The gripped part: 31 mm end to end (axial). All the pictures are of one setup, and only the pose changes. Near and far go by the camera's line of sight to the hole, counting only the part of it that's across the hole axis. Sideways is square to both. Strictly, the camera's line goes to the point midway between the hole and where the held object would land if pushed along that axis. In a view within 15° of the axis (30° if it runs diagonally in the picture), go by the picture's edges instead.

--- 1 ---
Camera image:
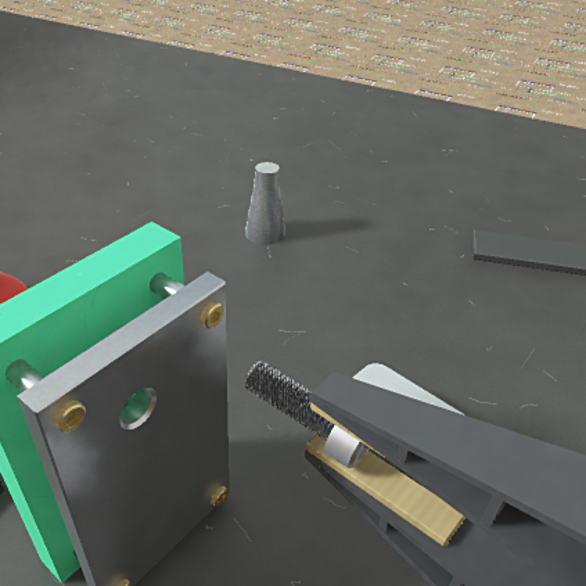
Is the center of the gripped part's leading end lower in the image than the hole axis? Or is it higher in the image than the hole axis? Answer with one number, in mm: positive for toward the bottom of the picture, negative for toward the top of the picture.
-21

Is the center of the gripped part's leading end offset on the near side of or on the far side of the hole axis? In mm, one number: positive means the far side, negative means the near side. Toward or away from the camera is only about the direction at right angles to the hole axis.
+21

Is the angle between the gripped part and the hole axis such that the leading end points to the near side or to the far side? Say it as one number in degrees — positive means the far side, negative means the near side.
-5
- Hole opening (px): [138, 408]
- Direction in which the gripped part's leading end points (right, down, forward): [-0.77, -0.47, 0.44]

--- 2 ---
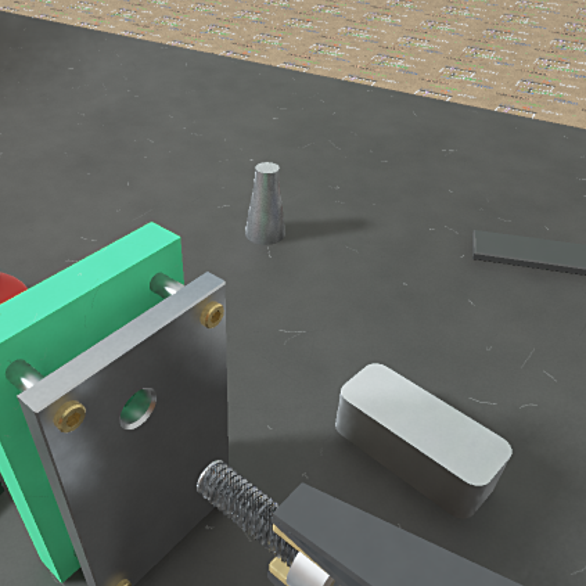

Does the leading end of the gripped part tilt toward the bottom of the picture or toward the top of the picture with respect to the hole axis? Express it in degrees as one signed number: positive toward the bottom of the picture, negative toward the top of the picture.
0

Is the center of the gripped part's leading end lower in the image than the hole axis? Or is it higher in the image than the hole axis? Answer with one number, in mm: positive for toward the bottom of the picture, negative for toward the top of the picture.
+2

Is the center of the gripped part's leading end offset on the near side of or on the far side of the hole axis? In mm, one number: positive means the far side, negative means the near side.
+4

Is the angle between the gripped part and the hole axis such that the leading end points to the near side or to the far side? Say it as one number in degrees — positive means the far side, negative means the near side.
0
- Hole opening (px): [138, 408]
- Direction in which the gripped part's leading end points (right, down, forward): [-0.73, -0.44, 0.52]

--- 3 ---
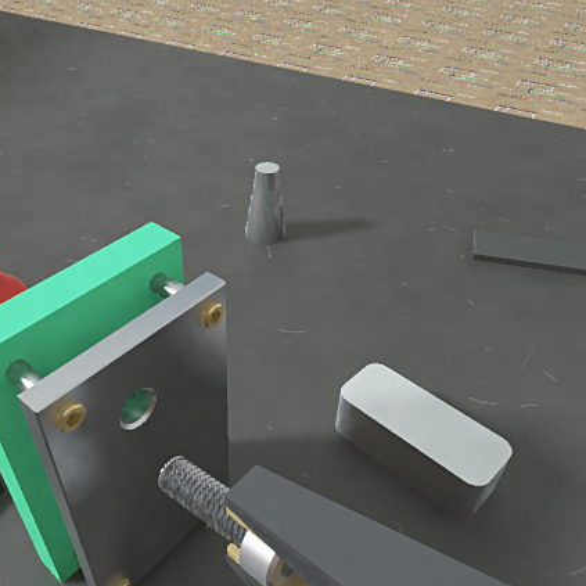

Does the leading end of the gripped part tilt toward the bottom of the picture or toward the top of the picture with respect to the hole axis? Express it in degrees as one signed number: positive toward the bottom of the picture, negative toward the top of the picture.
+3

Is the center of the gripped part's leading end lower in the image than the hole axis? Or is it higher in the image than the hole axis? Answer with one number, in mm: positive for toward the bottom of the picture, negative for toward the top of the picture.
+6

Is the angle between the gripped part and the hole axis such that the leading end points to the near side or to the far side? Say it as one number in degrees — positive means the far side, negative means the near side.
+9
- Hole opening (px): [138, 408]
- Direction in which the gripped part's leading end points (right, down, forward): [-0.72, -0.32, 0.62]

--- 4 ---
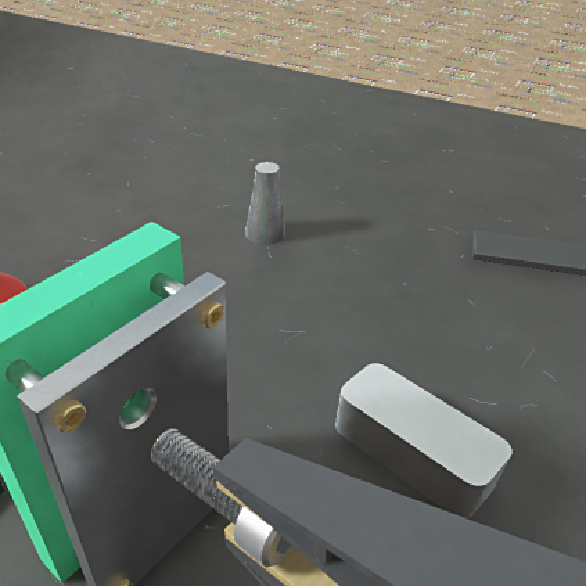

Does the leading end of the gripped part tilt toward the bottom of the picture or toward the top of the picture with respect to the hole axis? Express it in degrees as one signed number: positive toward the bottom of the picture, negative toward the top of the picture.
+2

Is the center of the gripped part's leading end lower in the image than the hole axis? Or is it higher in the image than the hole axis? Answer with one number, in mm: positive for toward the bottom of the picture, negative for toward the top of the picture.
+2

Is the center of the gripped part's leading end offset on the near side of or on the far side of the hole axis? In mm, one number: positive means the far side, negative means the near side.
-3

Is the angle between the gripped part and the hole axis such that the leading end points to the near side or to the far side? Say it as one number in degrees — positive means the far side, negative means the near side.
+6
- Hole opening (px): [138, 408]
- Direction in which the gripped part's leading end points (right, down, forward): [-0.72, -0.36, 0.59]

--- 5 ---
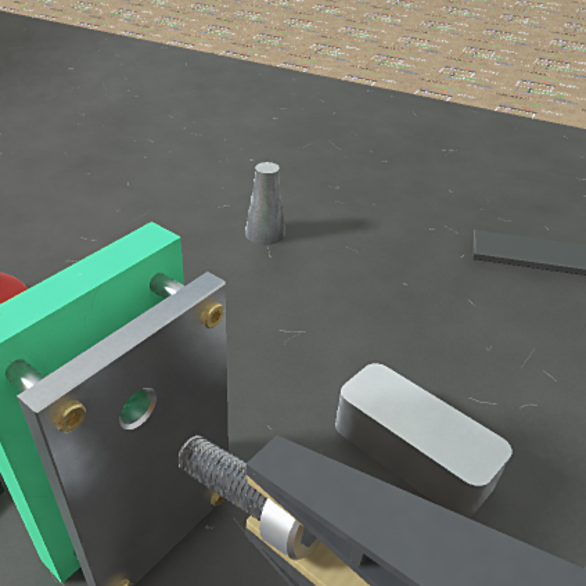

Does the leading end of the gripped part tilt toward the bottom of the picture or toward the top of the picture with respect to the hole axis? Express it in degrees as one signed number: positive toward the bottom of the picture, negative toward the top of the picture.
+5

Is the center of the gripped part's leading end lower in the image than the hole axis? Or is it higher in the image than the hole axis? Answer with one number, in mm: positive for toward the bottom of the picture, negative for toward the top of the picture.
0

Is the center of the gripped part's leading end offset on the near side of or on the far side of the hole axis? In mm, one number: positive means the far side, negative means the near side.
+4

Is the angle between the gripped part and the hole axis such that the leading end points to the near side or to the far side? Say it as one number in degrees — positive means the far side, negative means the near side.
+11
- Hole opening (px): [138, 408]
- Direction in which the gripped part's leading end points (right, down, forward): [-0.71, -0.28, 0.65]
